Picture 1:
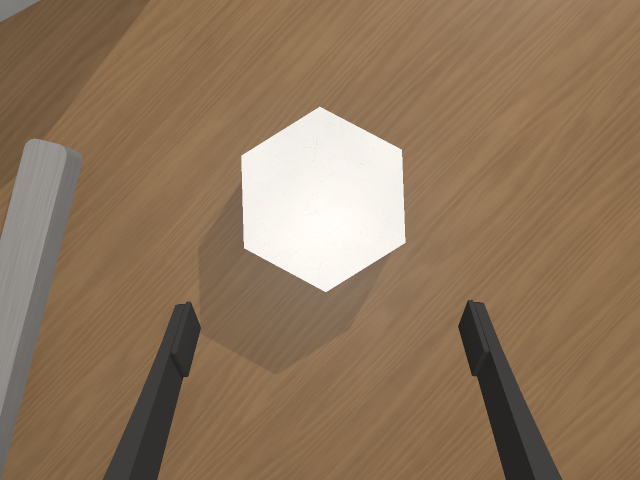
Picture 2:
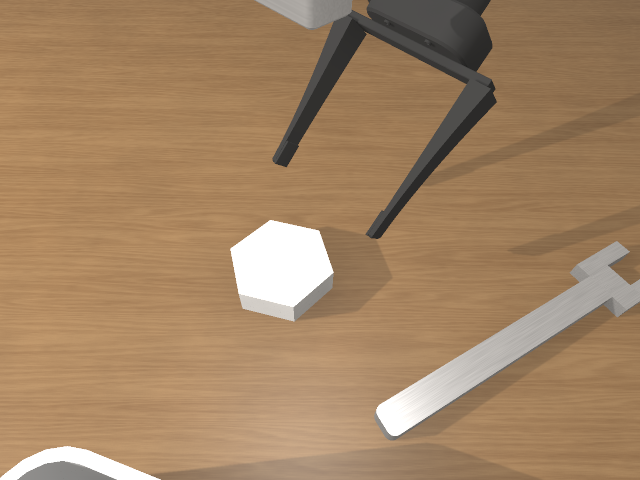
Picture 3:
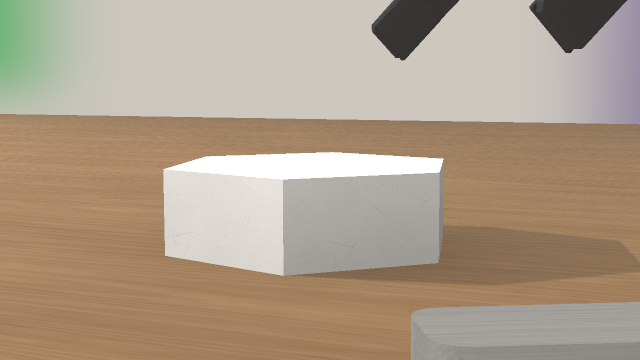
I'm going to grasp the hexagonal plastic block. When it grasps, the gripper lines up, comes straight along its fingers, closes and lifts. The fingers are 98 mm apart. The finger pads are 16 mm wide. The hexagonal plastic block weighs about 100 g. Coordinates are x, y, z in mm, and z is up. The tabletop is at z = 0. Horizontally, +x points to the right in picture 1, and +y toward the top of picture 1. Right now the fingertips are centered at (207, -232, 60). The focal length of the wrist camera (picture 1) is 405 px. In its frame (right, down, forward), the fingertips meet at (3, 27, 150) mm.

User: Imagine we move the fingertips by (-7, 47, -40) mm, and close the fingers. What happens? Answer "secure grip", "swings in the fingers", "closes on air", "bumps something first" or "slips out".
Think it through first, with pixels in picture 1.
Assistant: Open fingertips: (210, 200) and (418, 197)
Their height above the table: 19 mm
Way in: clear.
The fingers overlap it by 14 mm from their tips.
Width at the pads: 74 mm
Once gripped, the pads press on it head-on.
Weight: about 100 g
Center of mass: (323, 201)
The pads can hold that.
Answer: secure grip
